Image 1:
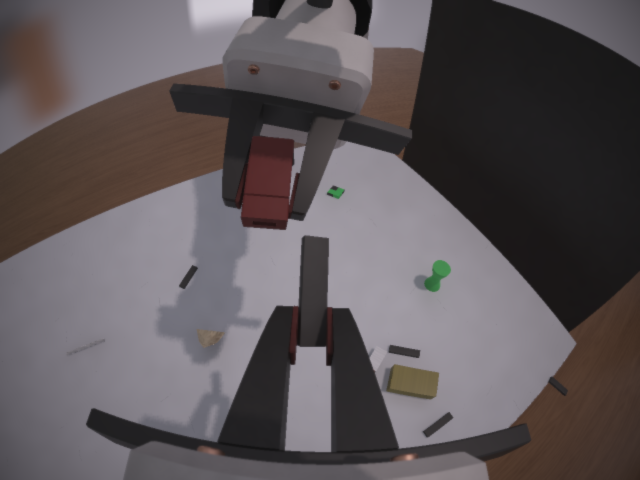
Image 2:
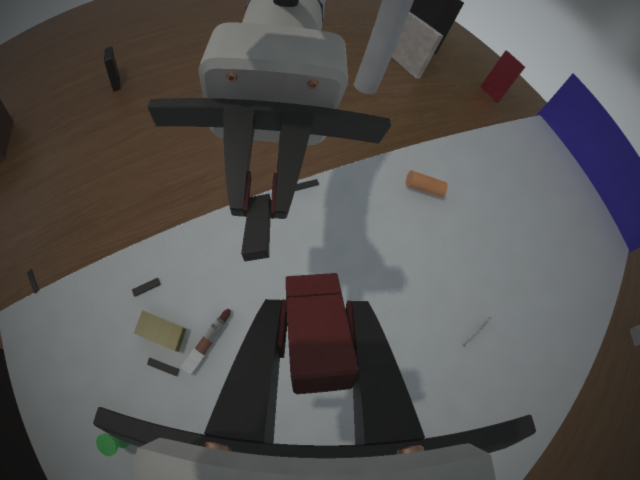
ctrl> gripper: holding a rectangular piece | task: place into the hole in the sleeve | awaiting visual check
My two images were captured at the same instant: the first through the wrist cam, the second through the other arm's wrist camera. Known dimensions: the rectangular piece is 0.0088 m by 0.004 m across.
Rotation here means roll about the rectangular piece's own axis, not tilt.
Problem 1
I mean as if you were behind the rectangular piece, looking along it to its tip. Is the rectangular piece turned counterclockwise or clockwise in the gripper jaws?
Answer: Clockwise
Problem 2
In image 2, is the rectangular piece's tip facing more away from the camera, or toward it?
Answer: Toward
